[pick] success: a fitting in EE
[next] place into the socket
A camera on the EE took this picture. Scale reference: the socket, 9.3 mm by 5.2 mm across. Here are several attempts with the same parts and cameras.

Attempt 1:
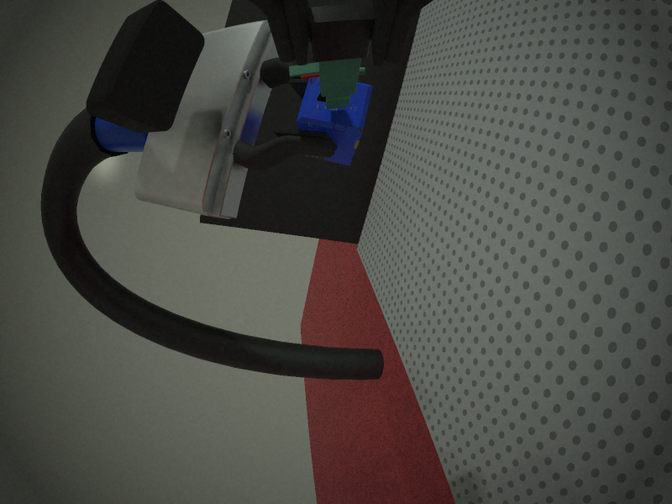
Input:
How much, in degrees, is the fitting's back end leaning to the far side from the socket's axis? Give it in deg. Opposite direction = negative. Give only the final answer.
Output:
2
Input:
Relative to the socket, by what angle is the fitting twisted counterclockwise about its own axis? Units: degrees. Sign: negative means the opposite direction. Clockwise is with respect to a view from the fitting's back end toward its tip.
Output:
20
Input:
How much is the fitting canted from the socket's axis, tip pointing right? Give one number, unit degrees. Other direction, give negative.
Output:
1
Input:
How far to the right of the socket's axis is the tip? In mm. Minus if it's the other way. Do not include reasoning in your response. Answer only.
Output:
3.4
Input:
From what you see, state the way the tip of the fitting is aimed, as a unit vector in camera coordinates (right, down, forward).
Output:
[-0.01, -0.04, 1.00]

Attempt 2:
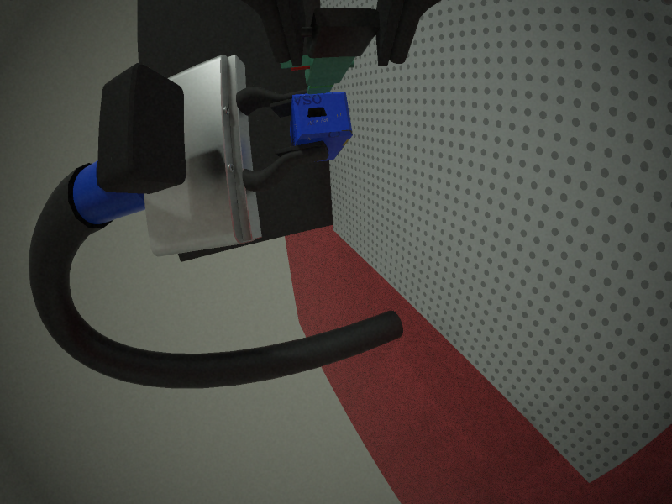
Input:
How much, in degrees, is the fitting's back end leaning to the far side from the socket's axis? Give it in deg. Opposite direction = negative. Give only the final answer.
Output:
-5
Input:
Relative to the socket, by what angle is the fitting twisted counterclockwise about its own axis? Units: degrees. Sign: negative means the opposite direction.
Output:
2
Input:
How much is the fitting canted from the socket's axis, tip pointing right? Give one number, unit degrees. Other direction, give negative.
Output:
-3
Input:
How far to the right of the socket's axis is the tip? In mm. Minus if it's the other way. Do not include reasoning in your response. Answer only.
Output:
-2.4
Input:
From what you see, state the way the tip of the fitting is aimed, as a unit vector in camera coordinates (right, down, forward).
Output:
[-0.20, -0.19, 0.96]

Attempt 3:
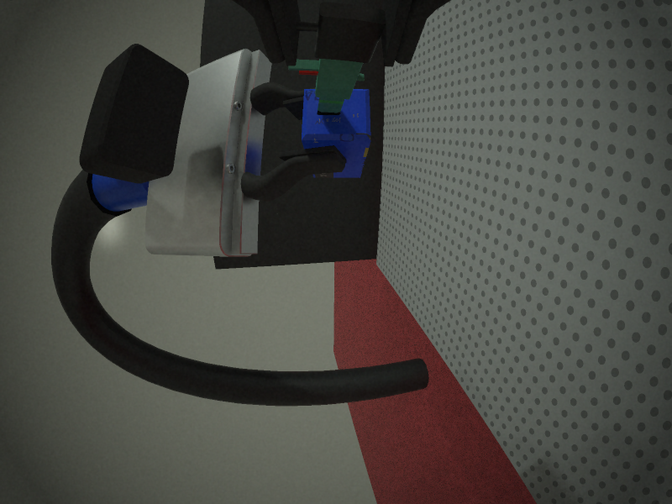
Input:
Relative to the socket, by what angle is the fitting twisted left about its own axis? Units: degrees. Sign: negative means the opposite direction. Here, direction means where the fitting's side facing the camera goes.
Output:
0
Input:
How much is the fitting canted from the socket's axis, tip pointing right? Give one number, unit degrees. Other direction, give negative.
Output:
-8
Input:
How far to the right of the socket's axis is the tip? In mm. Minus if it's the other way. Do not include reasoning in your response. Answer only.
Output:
0.0
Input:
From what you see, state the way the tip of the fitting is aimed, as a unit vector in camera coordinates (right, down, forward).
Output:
[-0.14, 0.01, 0.99]

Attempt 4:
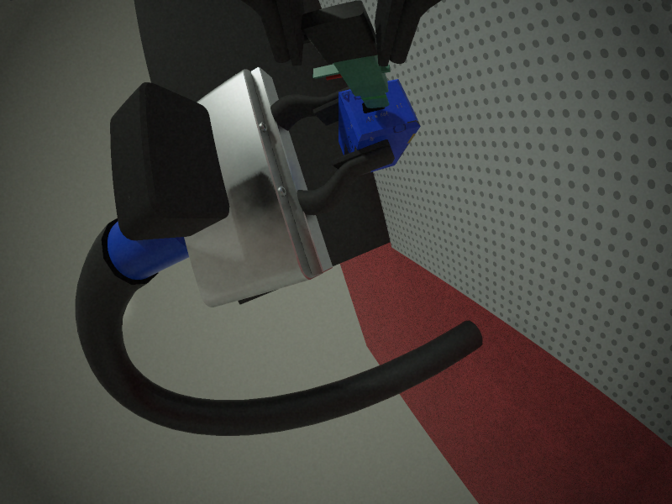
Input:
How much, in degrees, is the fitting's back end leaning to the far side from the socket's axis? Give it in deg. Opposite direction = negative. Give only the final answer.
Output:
-7
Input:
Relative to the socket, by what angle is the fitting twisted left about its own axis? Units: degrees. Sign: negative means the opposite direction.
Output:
19
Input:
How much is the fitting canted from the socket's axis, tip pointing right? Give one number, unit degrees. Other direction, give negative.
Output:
19
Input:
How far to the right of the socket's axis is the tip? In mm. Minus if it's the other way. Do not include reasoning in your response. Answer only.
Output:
2.0
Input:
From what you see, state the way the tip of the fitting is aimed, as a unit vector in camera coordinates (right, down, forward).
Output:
[0.35, -0.02, 0.94]

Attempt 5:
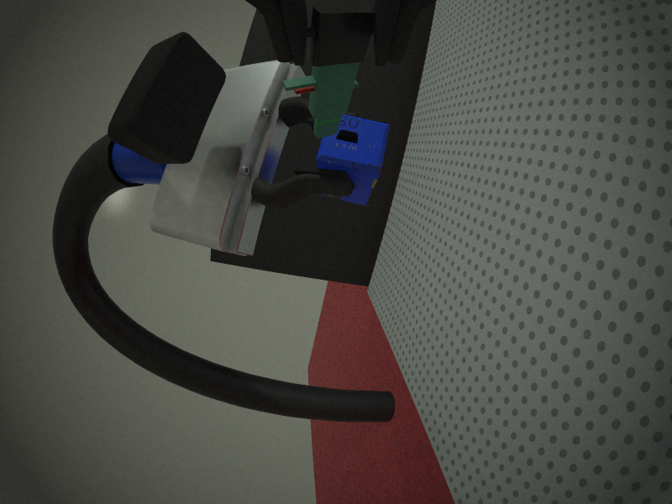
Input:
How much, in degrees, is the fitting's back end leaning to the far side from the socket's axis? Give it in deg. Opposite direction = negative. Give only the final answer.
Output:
13
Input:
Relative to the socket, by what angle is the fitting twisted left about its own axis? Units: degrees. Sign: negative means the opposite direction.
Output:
-34
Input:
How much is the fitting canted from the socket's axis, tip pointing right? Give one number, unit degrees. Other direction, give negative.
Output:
-7
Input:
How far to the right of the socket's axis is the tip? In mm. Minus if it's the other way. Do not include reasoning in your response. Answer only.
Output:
-9.4
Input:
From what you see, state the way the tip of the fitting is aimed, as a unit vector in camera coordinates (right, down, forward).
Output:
[-0.14, 0.29, 0.95]

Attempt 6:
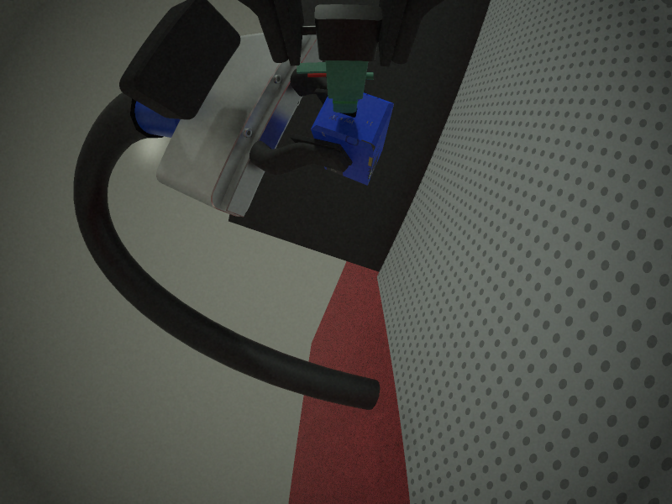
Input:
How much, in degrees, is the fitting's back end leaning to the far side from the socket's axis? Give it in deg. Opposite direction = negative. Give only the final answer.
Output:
0
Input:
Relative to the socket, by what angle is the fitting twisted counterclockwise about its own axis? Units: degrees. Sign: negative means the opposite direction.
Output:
22
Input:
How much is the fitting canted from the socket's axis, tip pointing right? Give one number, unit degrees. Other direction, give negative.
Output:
-3
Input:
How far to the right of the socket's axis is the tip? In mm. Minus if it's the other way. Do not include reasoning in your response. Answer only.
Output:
-0.8
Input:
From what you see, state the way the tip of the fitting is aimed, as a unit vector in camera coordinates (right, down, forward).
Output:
[0.01, 0.01, 1.00]

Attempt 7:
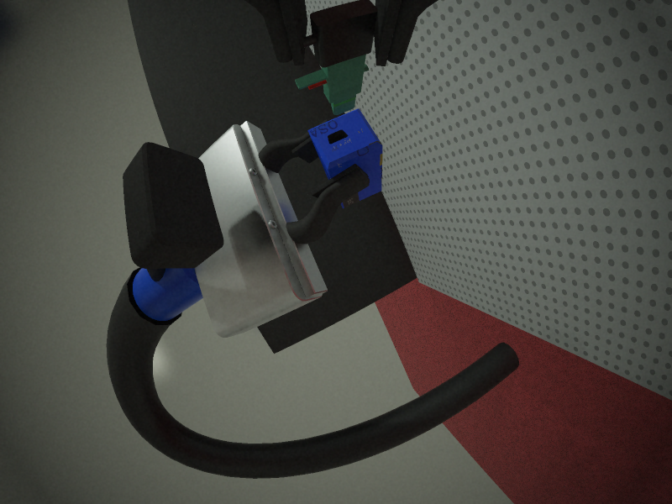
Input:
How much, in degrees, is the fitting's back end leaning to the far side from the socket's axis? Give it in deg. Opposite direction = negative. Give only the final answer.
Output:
-10
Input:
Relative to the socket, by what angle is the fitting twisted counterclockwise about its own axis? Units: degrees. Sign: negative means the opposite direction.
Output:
0
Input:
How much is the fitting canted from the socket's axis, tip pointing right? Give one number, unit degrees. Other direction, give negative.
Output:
-6
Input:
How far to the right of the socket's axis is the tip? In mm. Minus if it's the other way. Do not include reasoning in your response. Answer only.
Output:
4.8
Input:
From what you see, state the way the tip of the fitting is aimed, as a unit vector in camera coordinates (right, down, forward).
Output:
[0.01, 0.01, 1.00]
